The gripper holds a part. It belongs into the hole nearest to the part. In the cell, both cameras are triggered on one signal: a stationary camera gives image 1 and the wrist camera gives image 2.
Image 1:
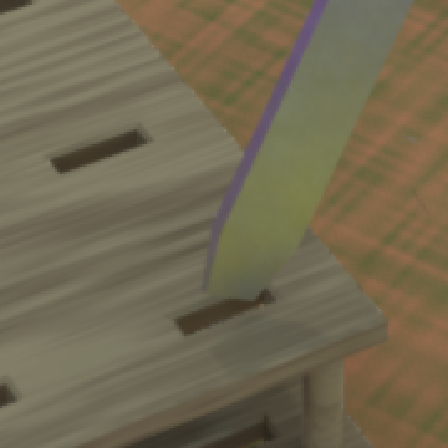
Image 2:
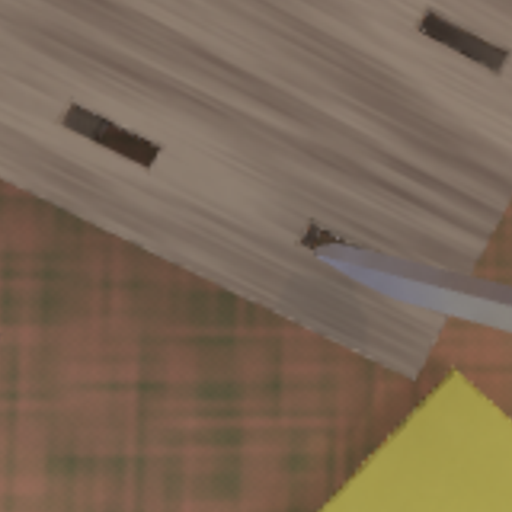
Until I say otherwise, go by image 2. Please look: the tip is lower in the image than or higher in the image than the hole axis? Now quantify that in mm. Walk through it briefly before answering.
Tip at (335, 263), hole at (347, 254)
Gap along the axis ≈ 3.5 mm
Pushed straight in, it lands at (336, 263)
Its miss has a component of 9.9 px down in the image
Scale that way ≈ 7.45 px/mm
Offset = 9.9 / 7.45 = 1.3 mm
=> lower, 1.3 mm
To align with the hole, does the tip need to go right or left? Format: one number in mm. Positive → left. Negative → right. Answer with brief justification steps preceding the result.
Tip at (335, 263), hole at (347, 254)
Gap along the axis ≈ 3.5 mm
Pushed straight in, it lands at (336, 263)
Its miss has a component of 10.3 px left
Scale that way ≈ 7.73 px/mm
Offset = 10.3 / 7.73 = 1.3 mm
=> -1.3
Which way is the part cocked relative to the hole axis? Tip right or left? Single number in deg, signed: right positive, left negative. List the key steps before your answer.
Tip at (335, 263)
30 mm back along its center line: (455, 295)
If it were straight, that would be at (323, 256)
The difference has a component of 131.3 px right
At about 8.85 px/mm, that's 131.3 / 8.85 = 14.8 mm
Its back end leans asin(14.8 / 30) = 30° that way, so its tip points left
=> -30
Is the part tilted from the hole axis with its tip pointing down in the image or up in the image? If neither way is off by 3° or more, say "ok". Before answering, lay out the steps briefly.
Tip at (335, 263)
30 mm back along its center line: (455, 295)
If it were straight, that would be at (323, 256)
The difference has a component of 37.2 px down in the image
At about 8.59 px/mm, that's 37.2 / 8.59 = 4.3 mm
Its back end leans asin(4.3 / 30) = 8° that way, so its tip points up in the image
=> up
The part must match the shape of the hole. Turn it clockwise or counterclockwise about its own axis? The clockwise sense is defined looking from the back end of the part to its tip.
counterclockwise
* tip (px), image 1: (227, 295)
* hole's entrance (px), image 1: (224, 306)
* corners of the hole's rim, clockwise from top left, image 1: (172, 315), (263, 280), (276, 296), (185, 332)
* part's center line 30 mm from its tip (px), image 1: (332, 70)
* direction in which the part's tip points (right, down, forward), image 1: [-0.41, 0.87, 0.26]
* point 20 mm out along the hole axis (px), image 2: (341, 249)
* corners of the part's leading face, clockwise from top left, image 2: (316, 246), (358, 272), (354, 279), (312, 254)
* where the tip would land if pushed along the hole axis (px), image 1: (227, 317)
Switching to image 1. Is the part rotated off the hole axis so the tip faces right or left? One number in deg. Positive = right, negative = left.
-24
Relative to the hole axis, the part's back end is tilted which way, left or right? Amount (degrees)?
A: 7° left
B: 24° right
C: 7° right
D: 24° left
B
